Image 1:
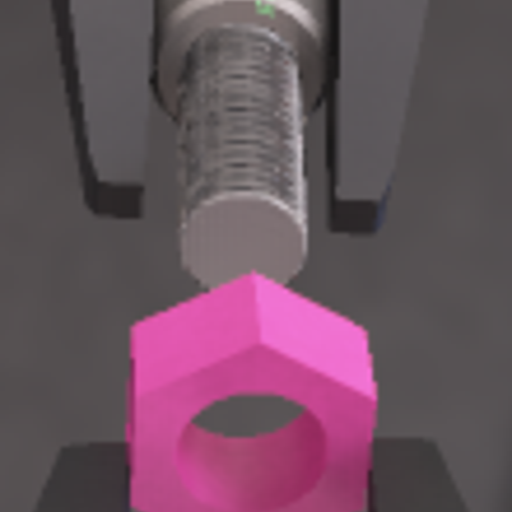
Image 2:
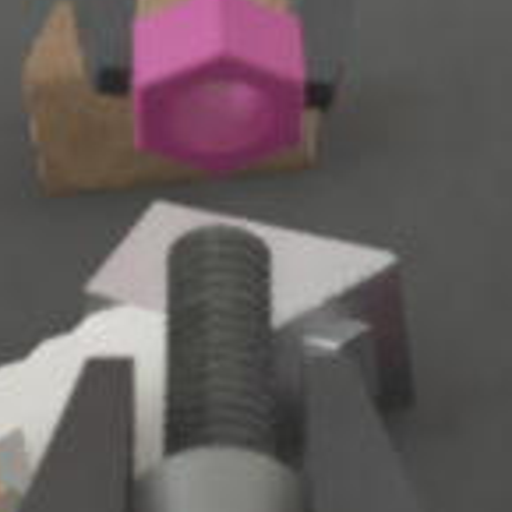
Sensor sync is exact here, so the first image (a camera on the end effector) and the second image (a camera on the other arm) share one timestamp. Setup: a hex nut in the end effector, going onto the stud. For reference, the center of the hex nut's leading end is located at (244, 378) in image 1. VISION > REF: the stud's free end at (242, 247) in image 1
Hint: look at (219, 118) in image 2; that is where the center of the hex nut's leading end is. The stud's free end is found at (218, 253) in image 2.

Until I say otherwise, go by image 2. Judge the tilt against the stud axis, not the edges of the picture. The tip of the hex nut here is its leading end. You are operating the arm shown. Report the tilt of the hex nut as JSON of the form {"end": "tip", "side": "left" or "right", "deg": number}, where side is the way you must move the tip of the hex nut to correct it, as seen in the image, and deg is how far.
{"end": "tip", "side": "left", "deg": 3.1}

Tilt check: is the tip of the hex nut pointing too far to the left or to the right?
right
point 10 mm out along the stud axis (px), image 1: (244, 346)
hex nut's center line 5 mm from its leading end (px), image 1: (250, 433)
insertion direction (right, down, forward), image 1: [-0.02, -0.58, 0.81]
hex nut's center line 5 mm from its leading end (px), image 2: (216, 69)
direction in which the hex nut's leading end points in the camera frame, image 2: [0.05, 0.80, -0.59]
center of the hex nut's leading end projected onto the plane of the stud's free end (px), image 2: (219, 252)
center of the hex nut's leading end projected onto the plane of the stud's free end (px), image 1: (242, 246)

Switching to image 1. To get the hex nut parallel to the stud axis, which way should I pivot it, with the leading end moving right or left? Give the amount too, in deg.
right, 3.2°

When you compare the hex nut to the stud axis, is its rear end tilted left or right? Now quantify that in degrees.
right, 3.2°
